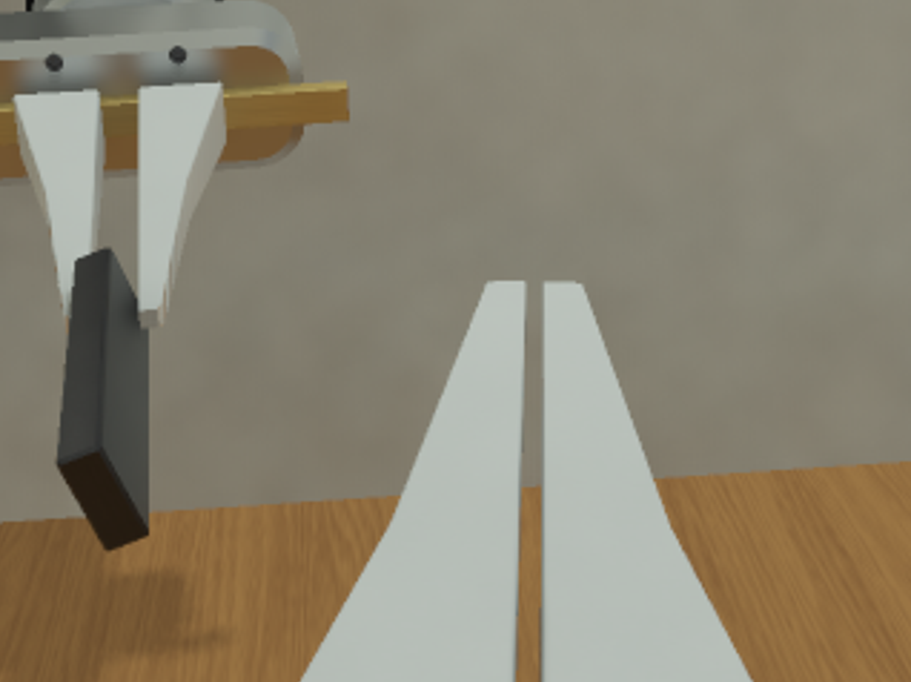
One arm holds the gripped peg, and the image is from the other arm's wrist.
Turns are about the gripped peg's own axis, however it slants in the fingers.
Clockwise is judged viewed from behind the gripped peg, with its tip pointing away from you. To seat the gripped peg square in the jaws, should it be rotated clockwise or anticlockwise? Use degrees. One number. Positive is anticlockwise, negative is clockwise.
+19
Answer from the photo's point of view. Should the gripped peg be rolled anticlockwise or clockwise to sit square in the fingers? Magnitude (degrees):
Clockwise, 19°
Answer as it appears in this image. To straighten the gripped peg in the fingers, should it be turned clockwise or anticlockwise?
Clockwise
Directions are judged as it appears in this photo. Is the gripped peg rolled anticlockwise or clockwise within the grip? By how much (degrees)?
Anticlockwise, 19°
